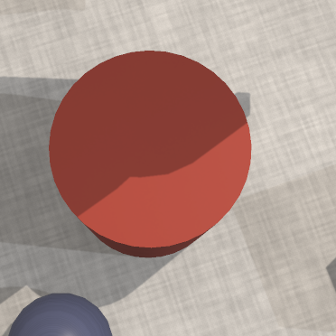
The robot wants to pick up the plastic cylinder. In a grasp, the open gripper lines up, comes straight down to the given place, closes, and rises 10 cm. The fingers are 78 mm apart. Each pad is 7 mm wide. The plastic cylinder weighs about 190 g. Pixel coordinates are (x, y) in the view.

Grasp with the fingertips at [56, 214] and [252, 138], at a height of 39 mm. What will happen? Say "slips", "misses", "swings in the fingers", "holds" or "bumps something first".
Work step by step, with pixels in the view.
Way in: clear.
The fingers overlap it by 23 mm from their tips.
Width at the pads: 64 mm
Once gripped, the pads press on it about 5° from head-on.
Weight: about 190 g
Center of mass: [148, 168], 6 mm horizontally from the middle of where it's gripped
The pads can hold that.
Answer: holds
